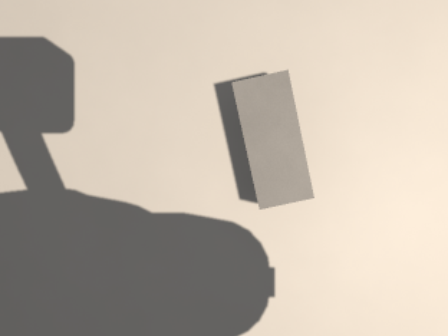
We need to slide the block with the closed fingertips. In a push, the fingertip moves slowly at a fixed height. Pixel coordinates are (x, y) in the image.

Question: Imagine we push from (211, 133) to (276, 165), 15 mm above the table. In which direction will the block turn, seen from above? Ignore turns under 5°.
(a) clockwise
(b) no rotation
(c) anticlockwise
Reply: c
